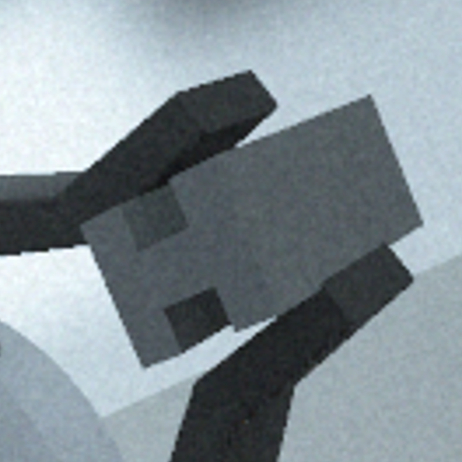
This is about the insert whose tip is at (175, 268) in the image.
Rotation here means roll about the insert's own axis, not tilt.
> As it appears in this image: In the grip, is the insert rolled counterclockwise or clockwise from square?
Clockwise

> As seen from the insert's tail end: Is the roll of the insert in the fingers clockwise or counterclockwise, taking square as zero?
Counterclockwise

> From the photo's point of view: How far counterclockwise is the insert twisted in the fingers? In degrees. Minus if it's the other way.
-15.5

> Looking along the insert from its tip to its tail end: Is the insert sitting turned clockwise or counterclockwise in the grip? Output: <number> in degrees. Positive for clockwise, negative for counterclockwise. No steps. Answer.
15.5
